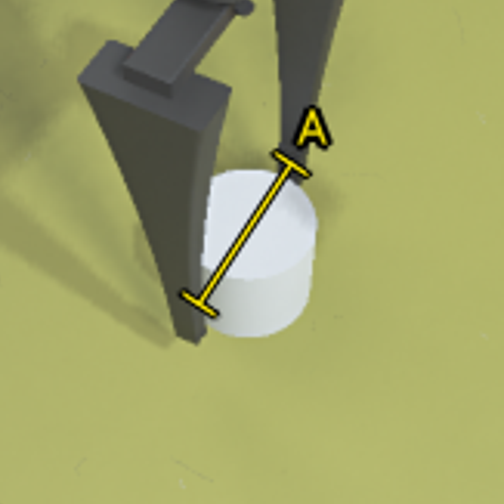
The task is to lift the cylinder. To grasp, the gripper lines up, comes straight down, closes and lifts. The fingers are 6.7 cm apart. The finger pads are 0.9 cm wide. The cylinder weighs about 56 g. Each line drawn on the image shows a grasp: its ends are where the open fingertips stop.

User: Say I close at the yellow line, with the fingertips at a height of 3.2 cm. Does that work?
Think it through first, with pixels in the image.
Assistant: Open fingertips: [199, 304] and [291, 164]
Way in: clear.
The fingers overlap it by 0.5 cm from their tips.
Width at the pads: 4.5 cm
Once gripped, the pads press on it head-on.
Weight: about 56 g
Center of mass: [248, 254], 0.1 cm horizontally from the middle of where it's gripped
The pads can hold that.
Answer: Yes
